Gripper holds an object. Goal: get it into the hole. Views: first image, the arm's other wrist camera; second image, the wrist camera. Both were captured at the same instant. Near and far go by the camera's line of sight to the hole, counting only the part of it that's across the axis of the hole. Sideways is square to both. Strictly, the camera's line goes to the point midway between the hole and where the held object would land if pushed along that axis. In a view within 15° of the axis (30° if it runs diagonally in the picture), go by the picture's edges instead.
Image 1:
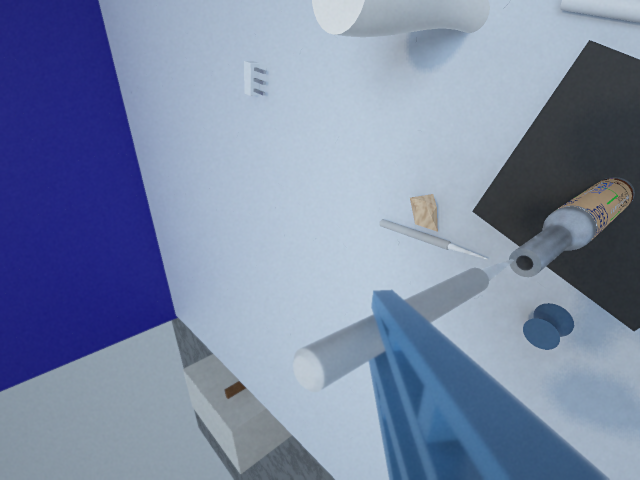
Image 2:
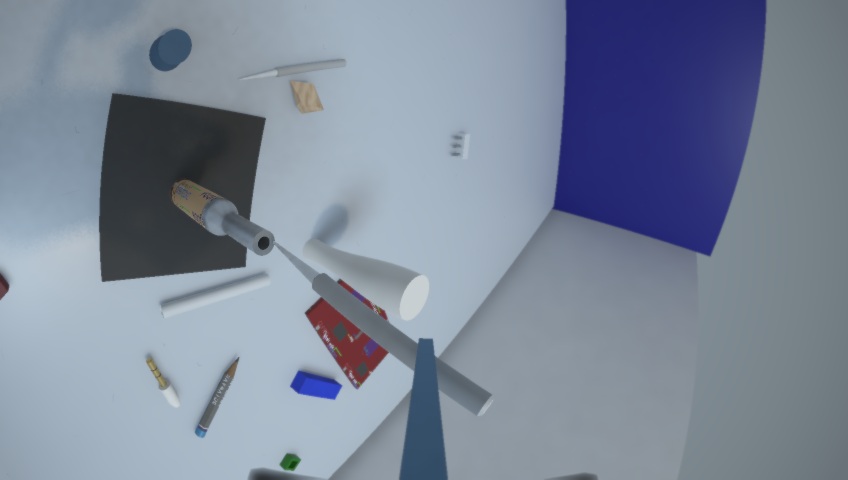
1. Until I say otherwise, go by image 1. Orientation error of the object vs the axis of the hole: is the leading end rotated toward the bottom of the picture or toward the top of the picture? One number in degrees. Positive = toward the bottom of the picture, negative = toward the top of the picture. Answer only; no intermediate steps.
10
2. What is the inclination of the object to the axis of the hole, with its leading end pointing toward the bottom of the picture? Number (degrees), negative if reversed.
10
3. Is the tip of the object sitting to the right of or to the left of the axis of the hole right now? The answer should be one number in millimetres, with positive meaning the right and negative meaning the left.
-3.7
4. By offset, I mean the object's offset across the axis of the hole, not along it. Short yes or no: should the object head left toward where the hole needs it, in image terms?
No
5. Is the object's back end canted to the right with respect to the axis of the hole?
yes
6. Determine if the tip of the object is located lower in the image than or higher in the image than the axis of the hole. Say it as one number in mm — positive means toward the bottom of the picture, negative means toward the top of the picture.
-0.3
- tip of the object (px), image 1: [512, 260]
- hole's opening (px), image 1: [524, 263]
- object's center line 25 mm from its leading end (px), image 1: [486, 274]
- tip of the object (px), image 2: [273, 241]
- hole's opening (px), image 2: [263, 243]
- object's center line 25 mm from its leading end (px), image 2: [306, 270]
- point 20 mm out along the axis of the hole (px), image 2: [289, 258]
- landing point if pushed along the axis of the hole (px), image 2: [270, 240]
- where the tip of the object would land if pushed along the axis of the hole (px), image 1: [514, 258]
